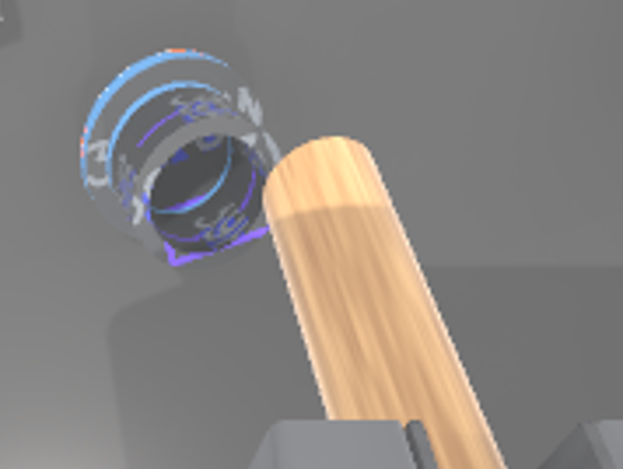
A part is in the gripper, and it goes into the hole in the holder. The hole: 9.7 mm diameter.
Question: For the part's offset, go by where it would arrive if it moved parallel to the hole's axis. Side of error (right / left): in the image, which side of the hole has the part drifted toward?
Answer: Right
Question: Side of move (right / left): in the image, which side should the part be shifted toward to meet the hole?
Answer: Left
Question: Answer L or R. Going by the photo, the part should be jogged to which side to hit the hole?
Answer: L
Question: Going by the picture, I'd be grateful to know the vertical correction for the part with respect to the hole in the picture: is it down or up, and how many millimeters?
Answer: Down, 1.3 mm
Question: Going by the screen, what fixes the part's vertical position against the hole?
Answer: Bring it lower
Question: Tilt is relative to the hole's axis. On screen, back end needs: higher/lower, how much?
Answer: Higher, 18°
